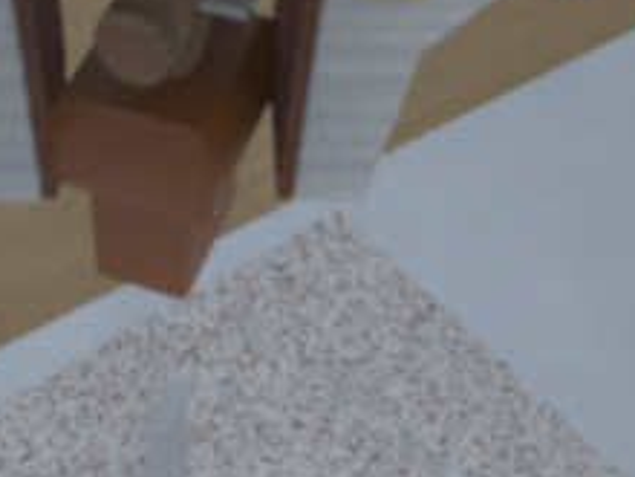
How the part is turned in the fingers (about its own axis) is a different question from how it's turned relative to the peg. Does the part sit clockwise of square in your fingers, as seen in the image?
Yes
